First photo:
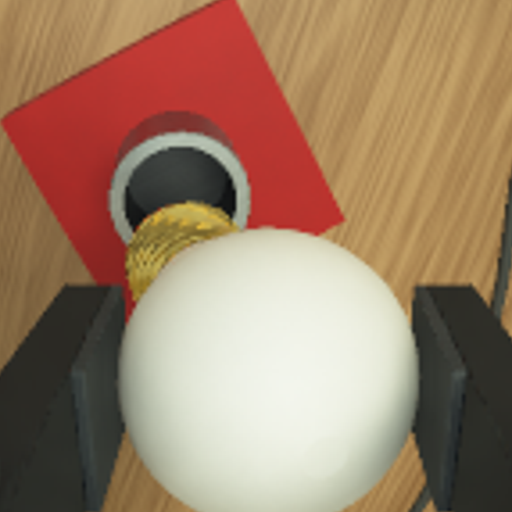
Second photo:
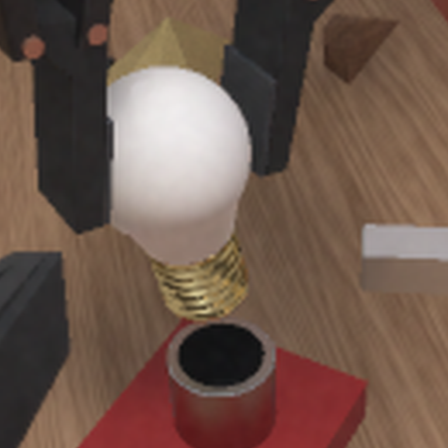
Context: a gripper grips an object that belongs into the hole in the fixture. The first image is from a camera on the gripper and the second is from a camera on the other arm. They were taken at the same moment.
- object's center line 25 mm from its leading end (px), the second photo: (188, 231)
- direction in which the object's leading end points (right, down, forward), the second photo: [0.12, 0.69, 0.72]
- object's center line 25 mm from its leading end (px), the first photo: (215, 304)
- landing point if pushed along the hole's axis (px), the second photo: (210, 342)
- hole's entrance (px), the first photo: (180, 201)
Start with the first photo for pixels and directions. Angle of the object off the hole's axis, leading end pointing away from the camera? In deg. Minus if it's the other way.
-1
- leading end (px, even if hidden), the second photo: (207, 289)
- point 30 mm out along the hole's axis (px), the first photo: (186, 243)
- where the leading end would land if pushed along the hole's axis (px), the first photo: (179, 226)
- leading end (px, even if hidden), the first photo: (183, 258)
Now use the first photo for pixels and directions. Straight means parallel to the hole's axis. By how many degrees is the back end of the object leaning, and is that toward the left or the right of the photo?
11°, toward the right.
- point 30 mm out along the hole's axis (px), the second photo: (216, 282)
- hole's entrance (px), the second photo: (220, 354)
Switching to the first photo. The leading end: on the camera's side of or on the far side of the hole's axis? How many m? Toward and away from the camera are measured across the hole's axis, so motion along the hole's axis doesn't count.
0.0060 m to the far side
